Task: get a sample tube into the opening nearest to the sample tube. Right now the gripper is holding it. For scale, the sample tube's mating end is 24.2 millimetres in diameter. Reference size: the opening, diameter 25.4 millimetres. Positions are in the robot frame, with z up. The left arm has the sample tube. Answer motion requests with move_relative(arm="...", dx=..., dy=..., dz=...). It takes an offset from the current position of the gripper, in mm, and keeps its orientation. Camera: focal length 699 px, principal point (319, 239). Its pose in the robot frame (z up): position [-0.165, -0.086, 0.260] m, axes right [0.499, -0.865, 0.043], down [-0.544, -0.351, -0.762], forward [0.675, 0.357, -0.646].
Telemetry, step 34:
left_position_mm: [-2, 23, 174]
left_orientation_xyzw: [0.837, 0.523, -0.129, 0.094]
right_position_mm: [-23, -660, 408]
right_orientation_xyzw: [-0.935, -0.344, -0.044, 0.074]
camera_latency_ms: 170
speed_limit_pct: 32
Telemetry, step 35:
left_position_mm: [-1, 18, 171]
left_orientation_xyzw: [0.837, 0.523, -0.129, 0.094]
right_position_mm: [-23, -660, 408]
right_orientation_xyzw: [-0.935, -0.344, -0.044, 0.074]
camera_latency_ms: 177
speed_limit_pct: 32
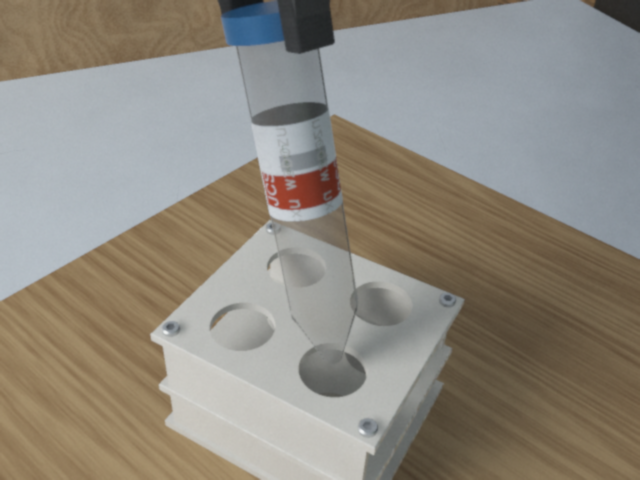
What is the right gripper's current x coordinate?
-23 mm

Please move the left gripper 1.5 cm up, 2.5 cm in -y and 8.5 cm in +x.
move_relative(arm="left", dx=85, dy=-25, dz=15)

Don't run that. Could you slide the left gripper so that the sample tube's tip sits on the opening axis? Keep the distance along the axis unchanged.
move_relative(arm="left", dx=-1, dy=-1, dz=0)
